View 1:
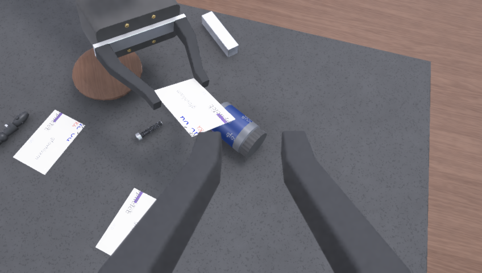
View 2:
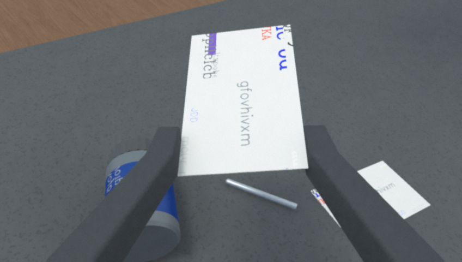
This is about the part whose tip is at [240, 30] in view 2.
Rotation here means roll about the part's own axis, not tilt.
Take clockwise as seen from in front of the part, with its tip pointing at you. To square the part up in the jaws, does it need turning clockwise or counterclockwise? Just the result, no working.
counterclockwise

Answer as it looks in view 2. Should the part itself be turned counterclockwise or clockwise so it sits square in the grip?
clockwise

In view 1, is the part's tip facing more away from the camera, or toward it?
toward

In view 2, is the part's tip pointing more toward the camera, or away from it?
away
